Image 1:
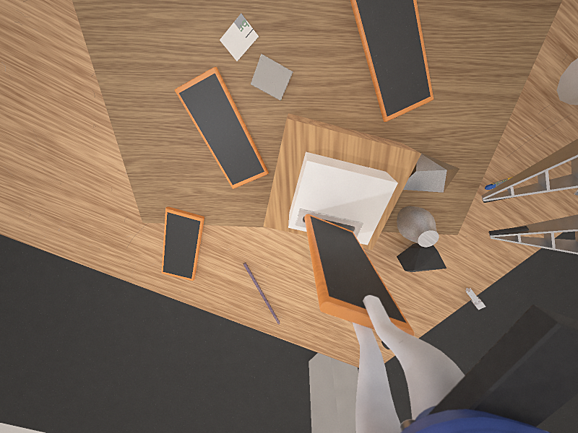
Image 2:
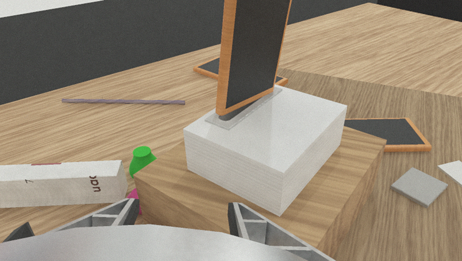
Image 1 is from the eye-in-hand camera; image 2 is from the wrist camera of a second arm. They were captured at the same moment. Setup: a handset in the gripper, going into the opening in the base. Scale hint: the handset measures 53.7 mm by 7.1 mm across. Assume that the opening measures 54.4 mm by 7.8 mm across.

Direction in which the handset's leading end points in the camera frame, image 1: [0.00, -0.36, 0.93]

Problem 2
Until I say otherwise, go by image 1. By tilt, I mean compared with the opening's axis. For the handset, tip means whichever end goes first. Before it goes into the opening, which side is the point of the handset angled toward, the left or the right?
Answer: It's angled toward the left.
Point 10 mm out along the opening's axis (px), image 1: (330, 229)
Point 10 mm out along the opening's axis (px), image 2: (246, 89)
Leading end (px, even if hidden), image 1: (329, 225)
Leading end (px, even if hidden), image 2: (245, 101)
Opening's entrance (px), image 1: (329, 224)
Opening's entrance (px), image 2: (246, 102)
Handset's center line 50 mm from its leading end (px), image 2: (255, 32)
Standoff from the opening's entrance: 1.2 mm
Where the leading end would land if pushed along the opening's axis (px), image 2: (245, 102)

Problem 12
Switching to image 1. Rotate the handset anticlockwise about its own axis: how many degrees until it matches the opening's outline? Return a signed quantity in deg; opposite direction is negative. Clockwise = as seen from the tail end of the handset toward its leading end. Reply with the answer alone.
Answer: 9

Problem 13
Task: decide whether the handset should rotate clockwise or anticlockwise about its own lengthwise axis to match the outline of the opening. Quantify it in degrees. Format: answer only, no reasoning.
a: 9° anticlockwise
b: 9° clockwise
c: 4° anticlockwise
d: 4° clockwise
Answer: a
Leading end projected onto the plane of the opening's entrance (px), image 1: (329, 224)

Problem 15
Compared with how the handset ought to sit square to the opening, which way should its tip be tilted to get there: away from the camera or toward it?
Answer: Toward it

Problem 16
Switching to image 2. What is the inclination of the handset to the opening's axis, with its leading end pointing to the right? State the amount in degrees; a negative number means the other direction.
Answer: -7

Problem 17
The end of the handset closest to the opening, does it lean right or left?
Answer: It leans left.

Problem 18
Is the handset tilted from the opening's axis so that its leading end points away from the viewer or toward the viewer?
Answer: Away
